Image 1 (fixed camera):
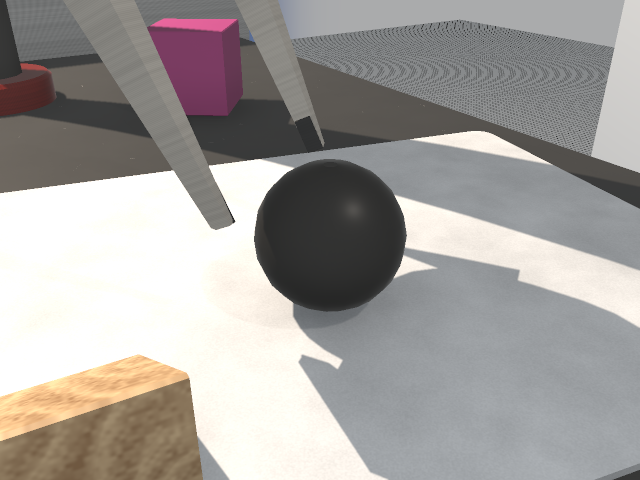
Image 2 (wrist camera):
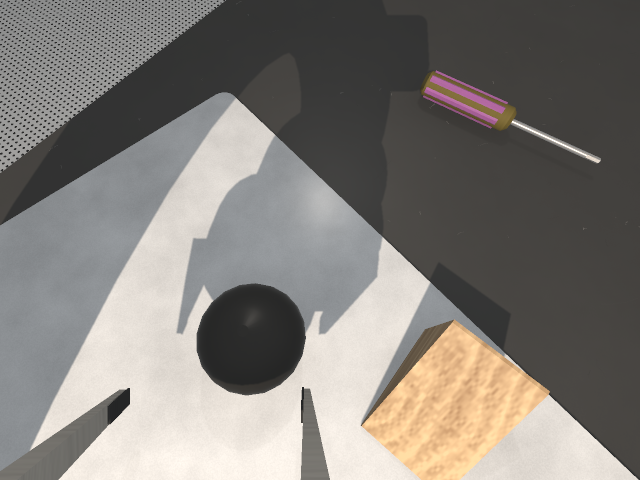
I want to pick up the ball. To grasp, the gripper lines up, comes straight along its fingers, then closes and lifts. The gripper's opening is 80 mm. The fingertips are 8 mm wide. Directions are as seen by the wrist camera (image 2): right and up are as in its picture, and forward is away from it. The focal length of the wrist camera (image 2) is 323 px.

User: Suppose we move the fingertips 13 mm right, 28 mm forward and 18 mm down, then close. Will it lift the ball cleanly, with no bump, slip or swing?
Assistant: No

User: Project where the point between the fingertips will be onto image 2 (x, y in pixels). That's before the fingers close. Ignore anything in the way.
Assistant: [256, 404]

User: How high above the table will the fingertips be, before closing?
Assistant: 8 mm
